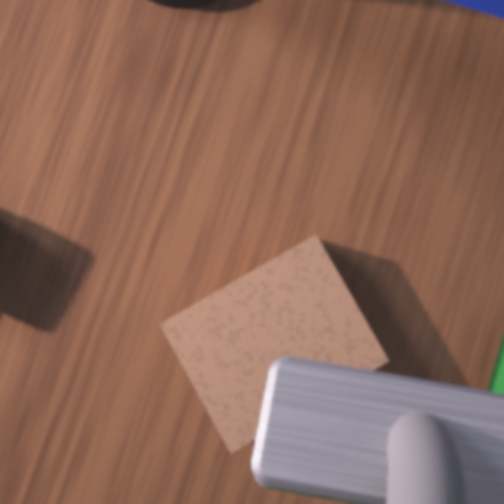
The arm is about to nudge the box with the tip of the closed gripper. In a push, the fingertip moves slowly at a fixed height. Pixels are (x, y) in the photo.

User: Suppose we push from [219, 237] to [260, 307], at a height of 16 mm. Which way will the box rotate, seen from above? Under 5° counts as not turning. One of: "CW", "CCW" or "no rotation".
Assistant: no rotation
